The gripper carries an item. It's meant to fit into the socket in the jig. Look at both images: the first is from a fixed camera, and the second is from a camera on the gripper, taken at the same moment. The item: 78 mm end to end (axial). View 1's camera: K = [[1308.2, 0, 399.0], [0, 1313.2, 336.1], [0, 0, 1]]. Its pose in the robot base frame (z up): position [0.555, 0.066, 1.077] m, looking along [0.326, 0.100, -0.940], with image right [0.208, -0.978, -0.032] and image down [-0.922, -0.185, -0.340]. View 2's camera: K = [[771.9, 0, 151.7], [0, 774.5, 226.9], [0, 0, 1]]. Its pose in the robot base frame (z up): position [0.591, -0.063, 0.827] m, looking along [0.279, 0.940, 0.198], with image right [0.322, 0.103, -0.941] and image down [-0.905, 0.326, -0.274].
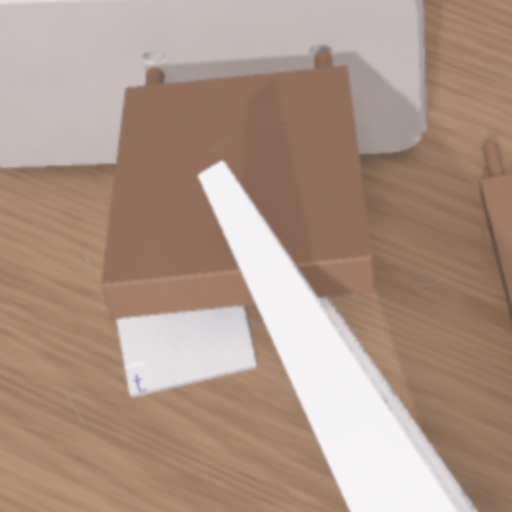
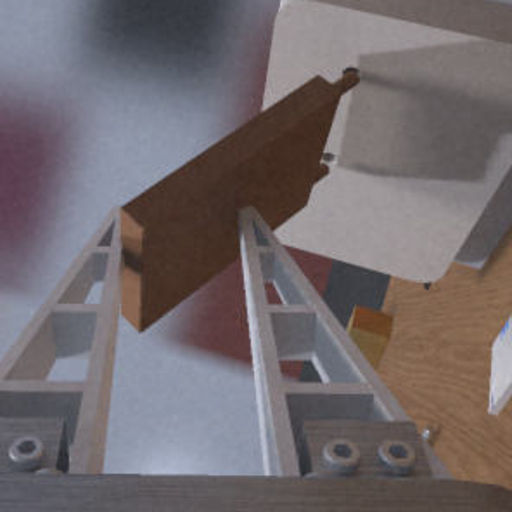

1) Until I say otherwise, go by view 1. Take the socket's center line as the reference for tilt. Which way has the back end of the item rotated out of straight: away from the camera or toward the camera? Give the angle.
Toward the camera, 29.3°
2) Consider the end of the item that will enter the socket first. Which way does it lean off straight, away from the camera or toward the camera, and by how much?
Away from the camera, 29.3°
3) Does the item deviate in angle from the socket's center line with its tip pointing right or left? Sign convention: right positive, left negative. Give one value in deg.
-0.6
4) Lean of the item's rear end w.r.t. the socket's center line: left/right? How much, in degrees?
right, 0.6°
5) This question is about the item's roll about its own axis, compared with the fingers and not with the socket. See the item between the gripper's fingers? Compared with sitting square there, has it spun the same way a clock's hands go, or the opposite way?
It has spun the same way as a clock's hands, by 5.2°.
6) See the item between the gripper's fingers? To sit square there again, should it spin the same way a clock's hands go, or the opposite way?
It should spin the opposite way to a clock's hands, by 5.2°.
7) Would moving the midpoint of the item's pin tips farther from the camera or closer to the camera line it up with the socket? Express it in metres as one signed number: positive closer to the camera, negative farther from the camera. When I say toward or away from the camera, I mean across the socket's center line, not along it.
0.0004
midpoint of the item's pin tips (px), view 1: [239, 65]
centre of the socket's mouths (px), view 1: [237, 54]
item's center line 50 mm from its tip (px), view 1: [239, 196]
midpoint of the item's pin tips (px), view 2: [339, 125]
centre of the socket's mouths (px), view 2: [339, 119]
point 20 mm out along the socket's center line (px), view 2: [323, 173]
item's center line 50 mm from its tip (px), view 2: [213, 217]
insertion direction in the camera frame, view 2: [0.34, -0.80, 0.49]
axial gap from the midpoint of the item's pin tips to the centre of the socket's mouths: 0.0024 m
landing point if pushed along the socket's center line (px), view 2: [341, 119]
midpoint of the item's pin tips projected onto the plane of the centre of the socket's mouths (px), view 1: [239, 55]
